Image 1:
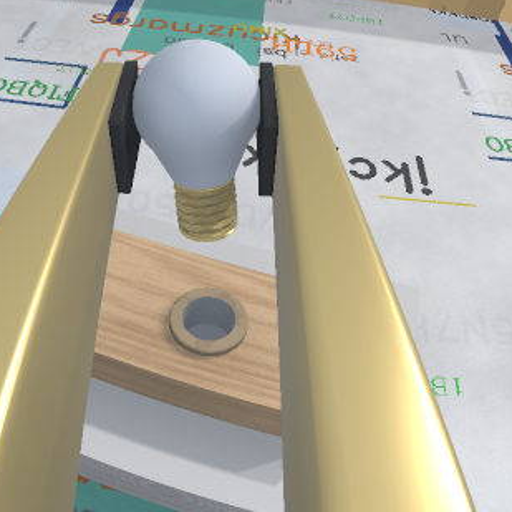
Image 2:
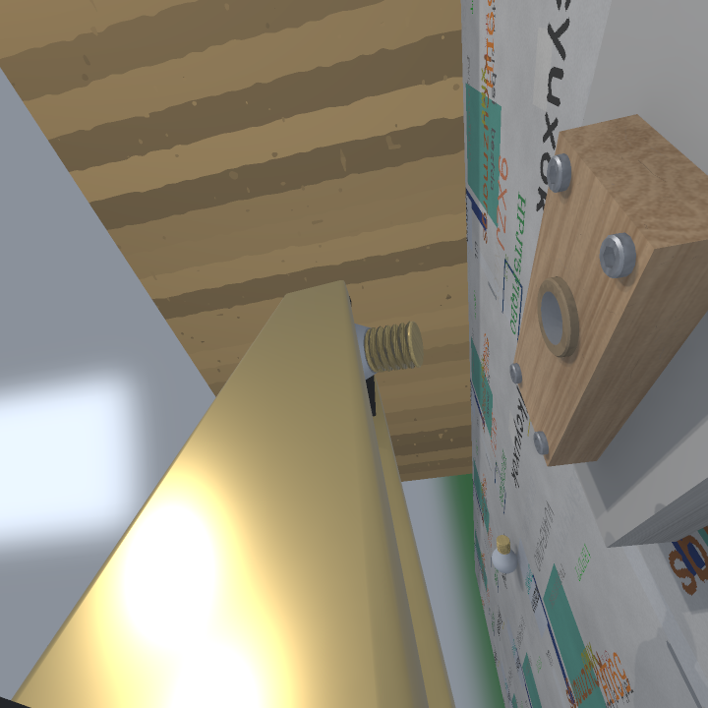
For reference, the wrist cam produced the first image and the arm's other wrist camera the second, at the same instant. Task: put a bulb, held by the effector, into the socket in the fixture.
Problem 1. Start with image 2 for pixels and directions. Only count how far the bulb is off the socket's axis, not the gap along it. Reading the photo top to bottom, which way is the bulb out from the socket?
Toward the bottom
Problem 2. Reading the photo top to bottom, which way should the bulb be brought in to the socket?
Toward the top
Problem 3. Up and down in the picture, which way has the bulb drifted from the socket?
Down
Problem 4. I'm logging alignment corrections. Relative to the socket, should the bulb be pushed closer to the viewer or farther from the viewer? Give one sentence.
It should be pushed closer to the viewer.
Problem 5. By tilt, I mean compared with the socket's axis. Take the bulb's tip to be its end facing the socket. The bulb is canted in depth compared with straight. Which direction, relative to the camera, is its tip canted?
Toward the camera
